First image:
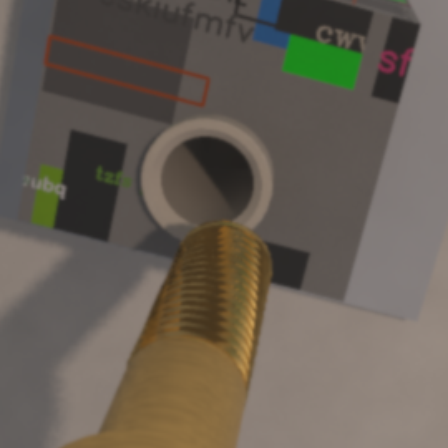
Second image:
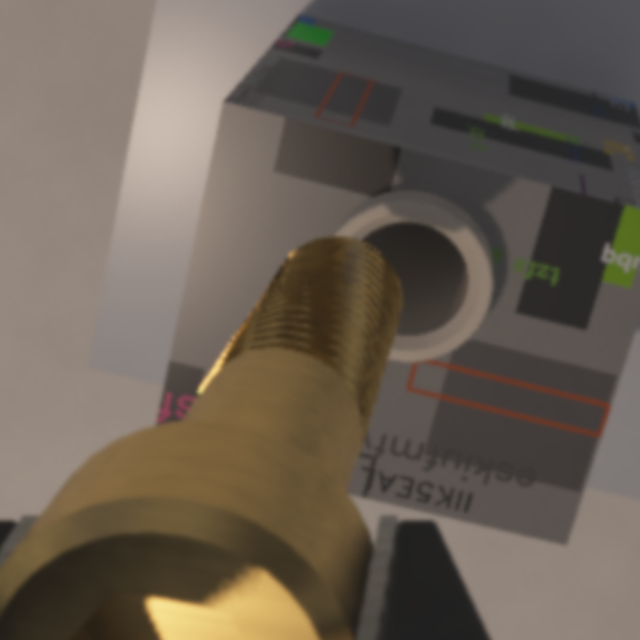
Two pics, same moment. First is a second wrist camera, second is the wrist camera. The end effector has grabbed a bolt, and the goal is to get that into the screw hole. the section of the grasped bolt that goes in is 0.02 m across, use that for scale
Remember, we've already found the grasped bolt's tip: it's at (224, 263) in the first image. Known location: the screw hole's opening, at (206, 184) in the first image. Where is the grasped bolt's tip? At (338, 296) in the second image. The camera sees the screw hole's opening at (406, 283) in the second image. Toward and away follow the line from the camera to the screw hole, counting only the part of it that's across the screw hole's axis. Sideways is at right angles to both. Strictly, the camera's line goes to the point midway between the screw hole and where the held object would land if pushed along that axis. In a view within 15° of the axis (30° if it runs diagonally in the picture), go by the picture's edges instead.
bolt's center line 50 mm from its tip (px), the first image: (186, 385)
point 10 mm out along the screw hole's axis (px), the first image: (199, 195)
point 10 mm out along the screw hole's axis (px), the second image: (401, 305)
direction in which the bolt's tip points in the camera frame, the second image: [0.01, -0.25, 0.97]
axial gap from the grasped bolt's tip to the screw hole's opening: 0.0298 m
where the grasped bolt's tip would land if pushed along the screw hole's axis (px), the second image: (360, 232)
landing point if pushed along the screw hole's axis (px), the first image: (241, 223)

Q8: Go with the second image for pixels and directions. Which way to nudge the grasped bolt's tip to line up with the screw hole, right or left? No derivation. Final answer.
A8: right

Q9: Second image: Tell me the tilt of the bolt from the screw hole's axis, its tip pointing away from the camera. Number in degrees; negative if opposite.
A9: 4

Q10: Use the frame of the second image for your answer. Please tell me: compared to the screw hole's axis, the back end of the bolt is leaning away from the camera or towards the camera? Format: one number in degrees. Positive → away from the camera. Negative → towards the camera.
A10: -4

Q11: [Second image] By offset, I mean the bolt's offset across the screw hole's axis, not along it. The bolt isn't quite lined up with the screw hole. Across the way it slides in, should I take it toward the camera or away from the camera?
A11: away

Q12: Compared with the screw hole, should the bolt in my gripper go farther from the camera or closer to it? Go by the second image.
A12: It should go farther from the camera.

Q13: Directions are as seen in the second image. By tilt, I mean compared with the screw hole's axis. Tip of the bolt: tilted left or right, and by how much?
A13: Right by 2°

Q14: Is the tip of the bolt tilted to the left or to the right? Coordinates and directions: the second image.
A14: The tip is tilted to the right.

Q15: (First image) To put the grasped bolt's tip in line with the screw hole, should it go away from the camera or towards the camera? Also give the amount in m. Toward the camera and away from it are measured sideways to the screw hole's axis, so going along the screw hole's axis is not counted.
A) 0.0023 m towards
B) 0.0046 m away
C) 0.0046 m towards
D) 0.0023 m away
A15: C

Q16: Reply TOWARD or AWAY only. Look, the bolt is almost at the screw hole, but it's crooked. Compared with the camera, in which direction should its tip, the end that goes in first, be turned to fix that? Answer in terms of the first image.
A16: AWAY

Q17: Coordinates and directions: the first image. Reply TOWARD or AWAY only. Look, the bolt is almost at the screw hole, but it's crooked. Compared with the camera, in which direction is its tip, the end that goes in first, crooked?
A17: TOWARD
